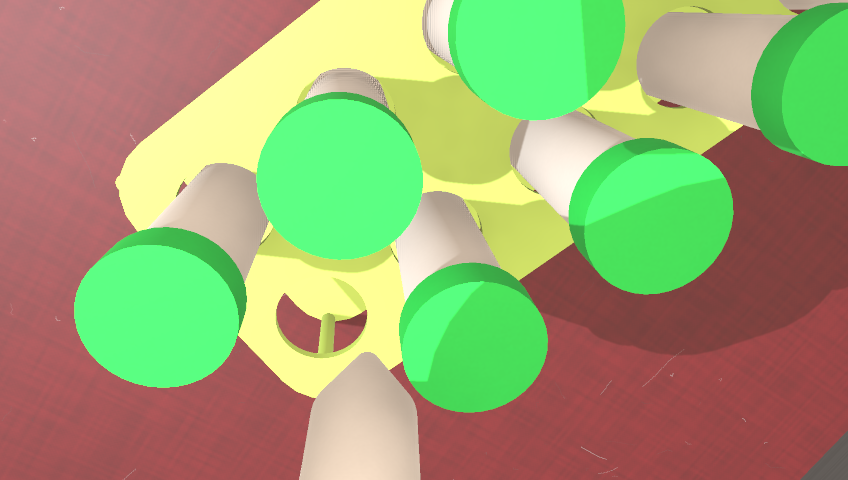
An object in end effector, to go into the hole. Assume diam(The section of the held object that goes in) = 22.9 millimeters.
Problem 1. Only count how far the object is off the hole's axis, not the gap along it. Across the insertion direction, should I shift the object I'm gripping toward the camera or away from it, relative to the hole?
I should shift it away from the camera.
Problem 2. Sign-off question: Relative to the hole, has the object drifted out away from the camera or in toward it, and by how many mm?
In toward the camera, 3.0 mm
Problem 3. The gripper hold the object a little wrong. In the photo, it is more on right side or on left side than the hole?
Right side
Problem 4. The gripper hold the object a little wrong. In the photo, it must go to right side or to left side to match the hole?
Left side
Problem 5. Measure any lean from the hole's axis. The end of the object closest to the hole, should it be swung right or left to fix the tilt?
It should be swung left.
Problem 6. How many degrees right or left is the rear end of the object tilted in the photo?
3° left.
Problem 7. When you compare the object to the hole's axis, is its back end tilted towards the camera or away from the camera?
Away
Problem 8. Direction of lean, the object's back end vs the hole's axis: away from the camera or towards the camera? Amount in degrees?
5° away
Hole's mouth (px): (321, 318)
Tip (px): (367, 361)
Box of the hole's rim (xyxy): [275, 276, 367, 358]
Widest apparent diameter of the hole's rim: 92 px
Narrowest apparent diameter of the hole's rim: 82 px
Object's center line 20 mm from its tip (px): (364, 415)
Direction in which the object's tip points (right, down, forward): [-0.04, -0.42, 0.91]
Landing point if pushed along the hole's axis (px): (365, 309)
